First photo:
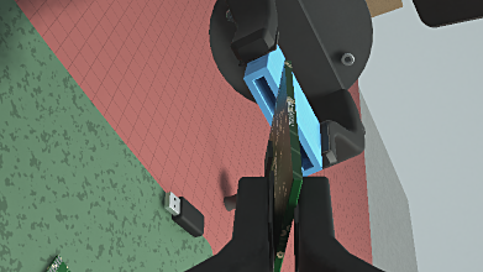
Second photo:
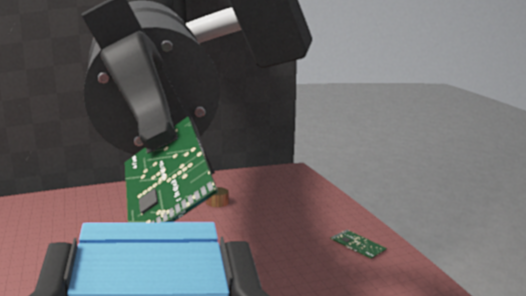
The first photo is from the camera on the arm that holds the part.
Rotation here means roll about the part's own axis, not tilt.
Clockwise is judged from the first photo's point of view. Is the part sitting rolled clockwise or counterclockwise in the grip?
Clockwise
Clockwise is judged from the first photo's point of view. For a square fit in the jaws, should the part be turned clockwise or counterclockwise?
Counterclockwise
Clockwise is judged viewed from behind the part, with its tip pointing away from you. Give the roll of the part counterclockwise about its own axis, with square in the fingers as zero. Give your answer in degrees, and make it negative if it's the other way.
-11
